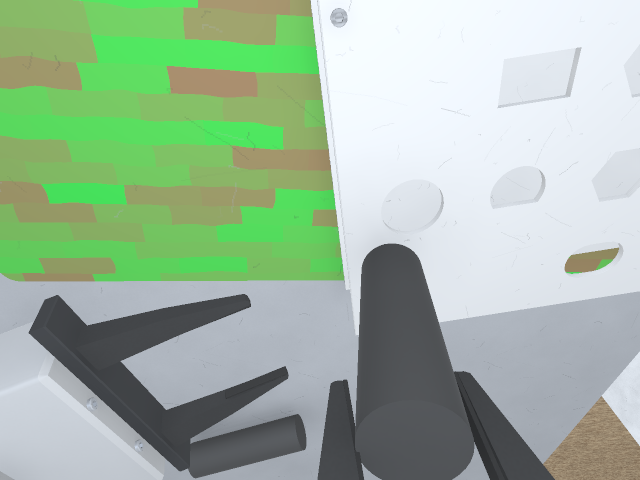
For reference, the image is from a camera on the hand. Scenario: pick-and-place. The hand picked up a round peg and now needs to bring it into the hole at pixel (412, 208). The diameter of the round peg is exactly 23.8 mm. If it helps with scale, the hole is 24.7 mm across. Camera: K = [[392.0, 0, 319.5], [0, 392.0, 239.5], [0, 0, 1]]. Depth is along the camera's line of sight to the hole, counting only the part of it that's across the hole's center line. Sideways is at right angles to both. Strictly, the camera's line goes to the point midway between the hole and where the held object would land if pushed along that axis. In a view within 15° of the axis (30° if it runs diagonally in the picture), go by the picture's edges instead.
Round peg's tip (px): (391, 271)
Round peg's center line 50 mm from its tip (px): (401, 348)
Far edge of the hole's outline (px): (421, 231)
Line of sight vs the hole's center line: 35 degrees
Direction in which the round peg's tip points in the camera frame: [0.11, -0.36, 0.93]
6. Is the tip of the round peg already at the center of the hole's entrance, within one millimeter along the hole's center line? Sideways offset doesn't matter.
No
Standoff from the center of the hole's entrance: 11 mm
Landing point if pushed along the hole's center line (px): (385, 255)
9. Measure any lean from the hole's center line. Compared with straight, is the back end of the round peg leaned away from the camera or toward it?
Toward the camera
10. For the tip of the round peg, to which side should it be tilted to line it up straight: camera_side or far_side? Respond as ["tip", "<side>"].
["tip", "camera_side"]
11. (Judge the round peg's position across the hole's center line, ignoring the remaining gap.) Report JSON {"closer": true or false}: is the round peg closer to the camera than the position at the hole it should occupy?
{"closer": false}
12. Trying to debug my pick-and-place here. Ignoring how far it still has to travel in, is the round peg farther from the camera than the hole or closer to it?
Farther
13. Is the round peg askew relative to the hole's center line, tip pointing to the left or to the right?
Right
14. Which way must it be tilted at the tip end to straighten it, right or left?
left
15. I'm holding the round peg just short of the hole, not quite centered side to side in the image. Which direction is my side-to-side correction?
Rightward.
